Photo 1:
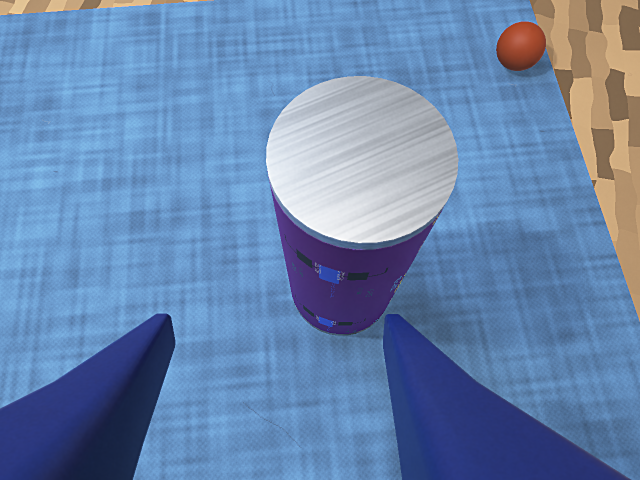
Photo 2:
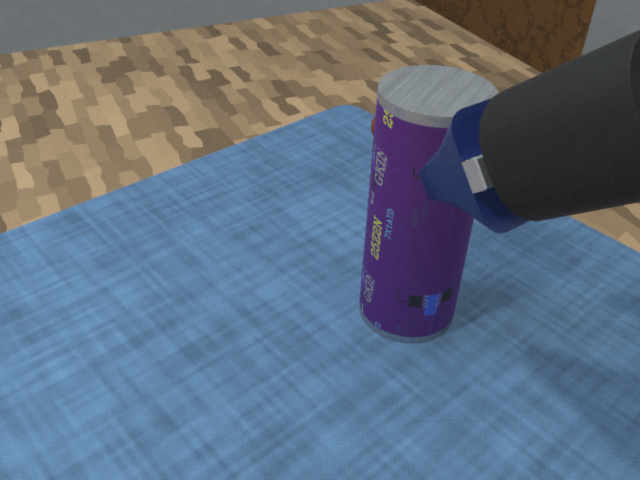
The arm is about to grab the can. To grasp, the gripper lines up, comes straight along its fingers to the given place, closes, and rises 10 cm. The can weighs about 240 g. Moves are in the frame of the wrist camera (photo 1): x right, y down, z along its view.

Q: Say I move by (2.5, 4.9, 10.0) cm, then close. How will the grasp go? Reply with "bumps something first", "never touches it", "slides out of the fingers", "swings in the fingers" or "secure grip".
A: never touches it
